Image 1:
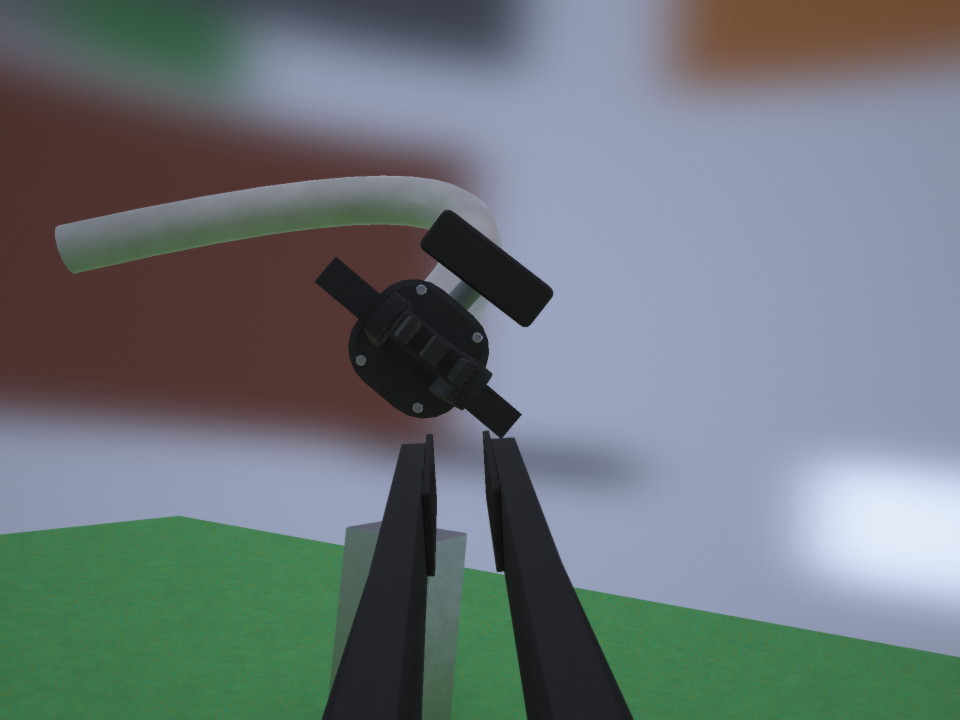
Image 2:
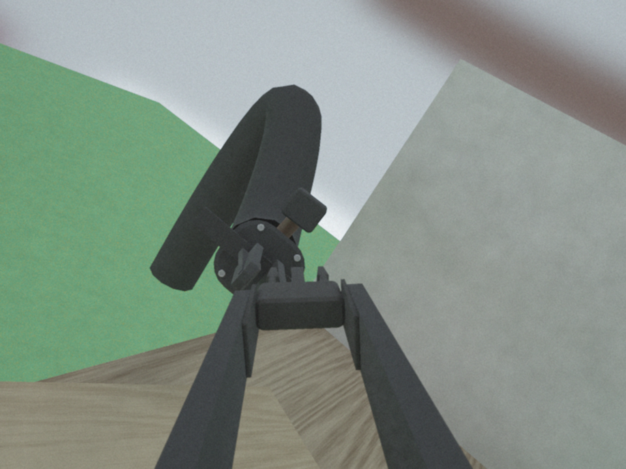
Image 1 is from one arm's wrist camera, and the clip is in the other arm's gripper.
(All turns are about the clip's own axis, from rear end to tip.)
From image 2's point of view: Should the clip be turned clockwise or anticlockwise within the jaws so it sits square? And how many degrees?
anticlockwise, 2°
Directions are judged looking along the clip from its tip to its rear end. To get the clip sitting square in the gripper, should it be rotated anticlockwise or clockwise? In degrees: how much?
clockwise, 2°
